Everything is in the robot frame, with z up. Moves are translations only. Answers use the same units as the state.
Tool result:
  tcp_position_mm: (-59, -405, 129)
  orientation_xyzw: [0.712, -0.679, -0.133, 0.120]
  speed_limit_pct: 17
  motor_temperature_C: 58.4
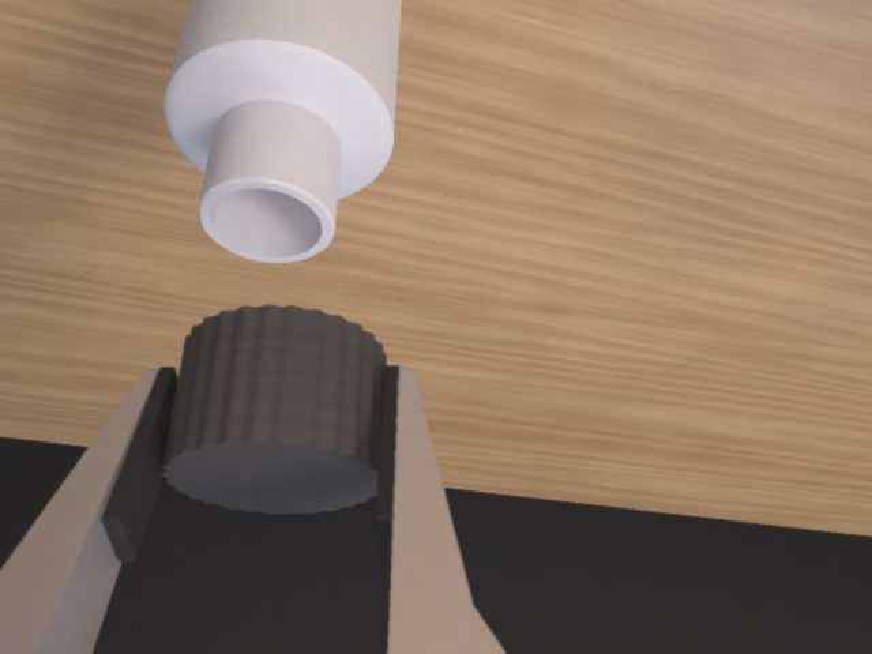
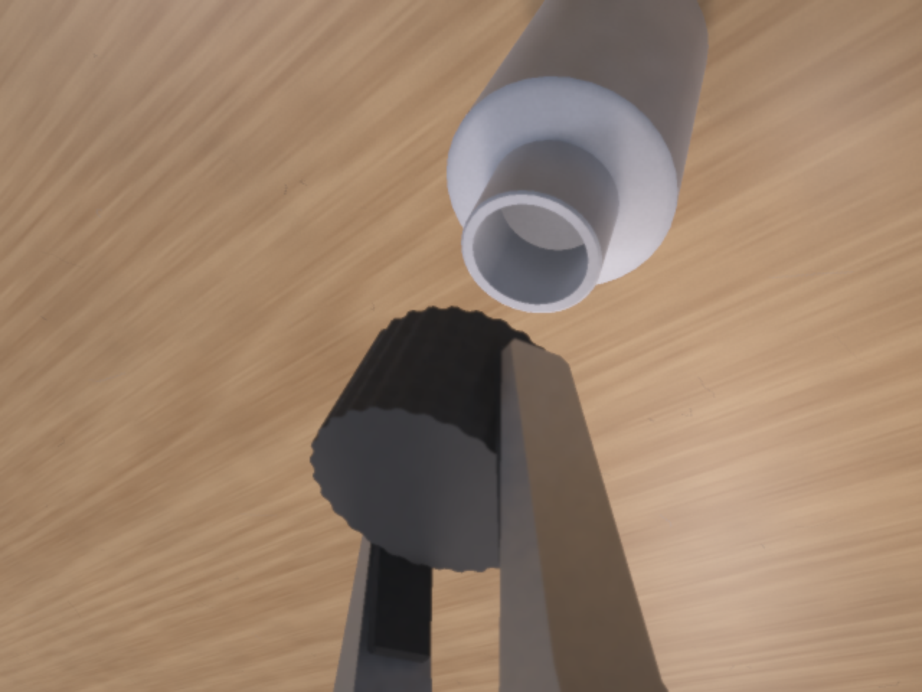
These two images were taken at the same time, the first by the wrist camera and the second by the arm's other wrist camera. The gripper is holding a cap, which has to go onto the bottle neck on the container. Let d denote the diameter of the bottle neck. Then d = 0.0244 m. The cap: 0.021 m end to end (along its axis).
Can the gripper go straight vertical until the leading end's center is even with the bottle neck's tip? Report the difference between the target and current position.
(0, 0, -28)
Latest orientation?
[0.712, -0.679, -0.133, 0.120]
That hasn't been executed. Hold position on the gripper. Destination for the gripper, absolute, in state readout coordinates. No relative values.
(-59, -405, 129)
